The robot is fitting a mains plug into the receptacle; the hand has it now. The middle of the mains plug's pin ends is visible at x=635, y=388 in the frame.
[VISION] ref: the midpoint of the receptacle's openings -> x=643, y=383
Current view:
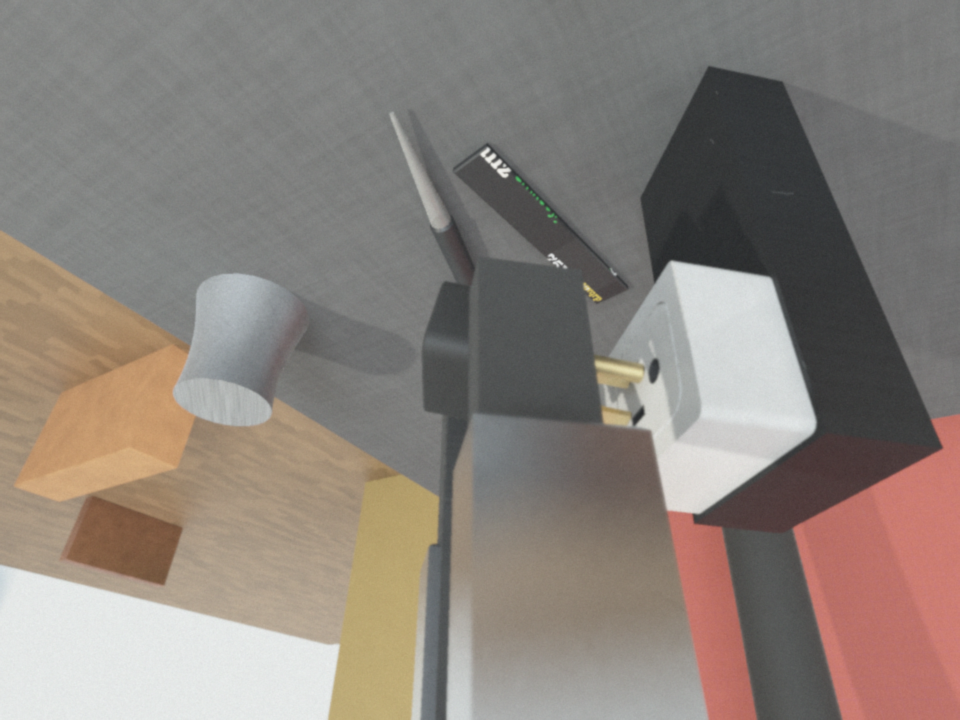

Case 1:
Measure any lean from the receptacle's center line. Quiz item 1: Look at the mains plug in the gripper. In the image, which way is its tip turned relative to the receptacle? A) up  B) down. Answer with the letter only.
B
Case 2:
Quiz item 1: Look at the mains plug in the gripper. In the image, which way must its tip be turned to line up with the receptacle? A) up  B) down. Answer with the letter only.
A
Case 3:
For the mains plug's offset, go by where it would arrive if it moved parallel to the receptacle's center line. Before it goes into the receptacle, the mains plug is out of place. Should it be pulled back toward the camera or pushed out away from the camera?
Pushed out
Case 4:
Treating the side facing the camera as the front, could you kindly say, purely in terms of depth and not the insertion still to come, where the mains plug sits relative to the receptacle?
In front of it
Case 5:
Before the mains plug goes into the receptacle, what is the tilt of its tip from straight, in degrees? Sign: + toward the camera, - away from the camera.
+11°
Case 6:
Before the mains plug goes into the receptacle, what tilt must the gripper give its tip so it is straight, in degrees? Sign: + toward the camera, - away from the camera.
-11°
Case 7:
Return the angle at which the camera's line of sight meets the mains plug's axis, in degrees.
79
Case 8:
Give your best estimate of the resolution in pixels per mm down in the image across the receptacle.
4.1
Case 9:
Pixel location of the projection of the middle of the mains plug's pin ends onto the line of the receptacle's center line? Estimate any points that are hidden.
x=635, y=382
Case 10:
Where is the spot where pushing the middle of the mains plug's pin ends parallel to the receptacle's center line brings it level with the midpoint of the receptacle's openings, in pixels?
x=644, y=389
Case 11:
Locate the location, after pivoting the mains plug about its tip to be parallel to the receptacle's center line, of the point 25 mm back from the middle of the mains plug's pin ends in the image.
x=535, y=374
